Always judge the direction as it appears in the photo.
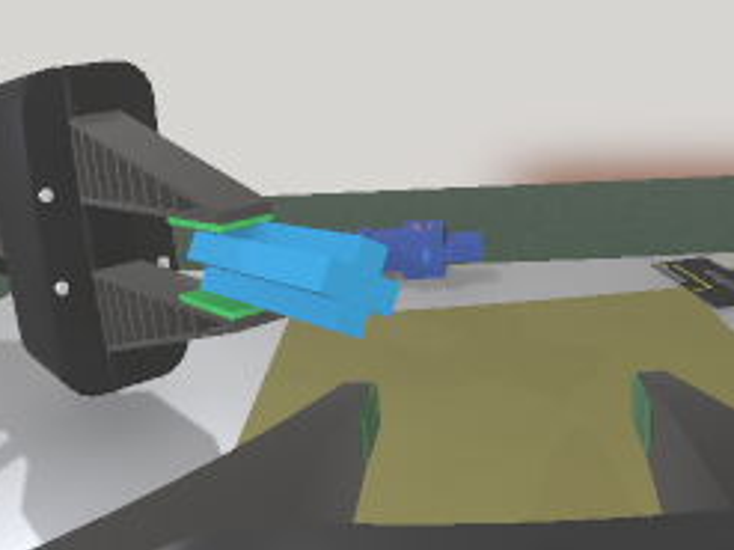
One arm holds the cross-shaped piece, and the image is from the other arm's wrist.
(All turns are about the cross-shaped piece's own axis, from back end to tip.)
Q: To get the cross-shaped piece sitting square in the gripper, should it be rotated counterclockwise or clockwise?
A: Counterclockwise
